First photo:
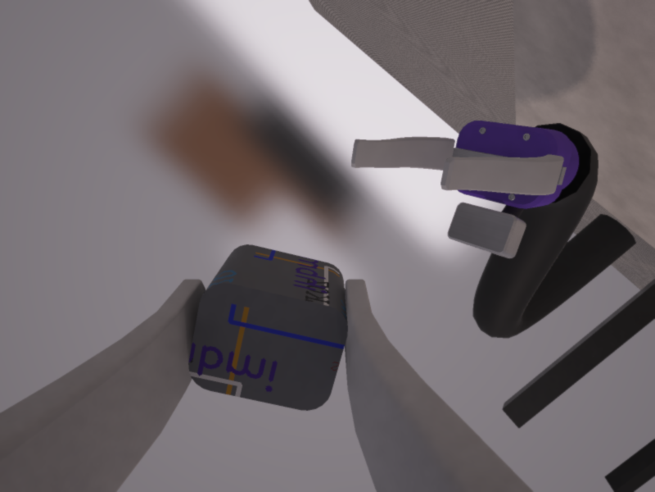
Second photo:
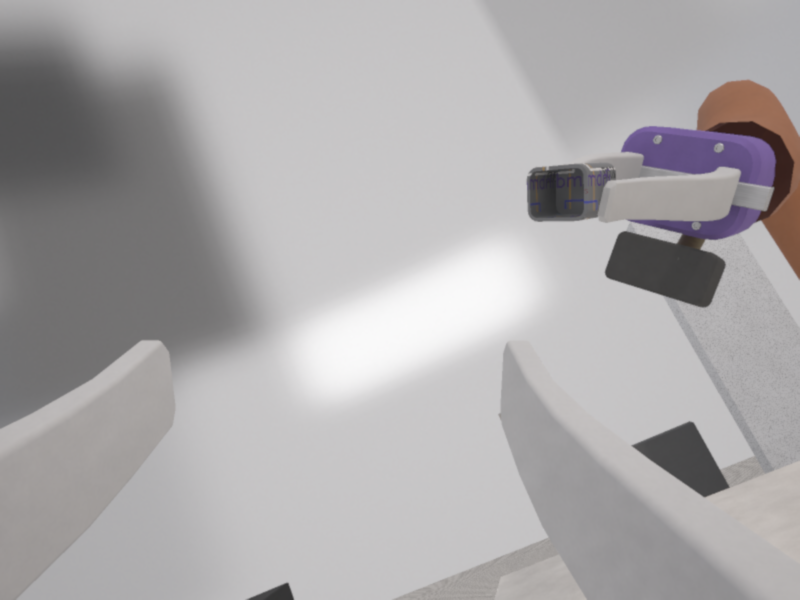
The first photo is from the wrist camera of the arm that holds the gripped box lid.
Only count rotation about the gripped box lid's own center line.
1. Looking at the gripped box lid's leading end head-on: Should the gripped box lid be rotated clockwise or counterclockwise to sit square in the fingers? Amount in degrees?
Clockwise, 14 degrees
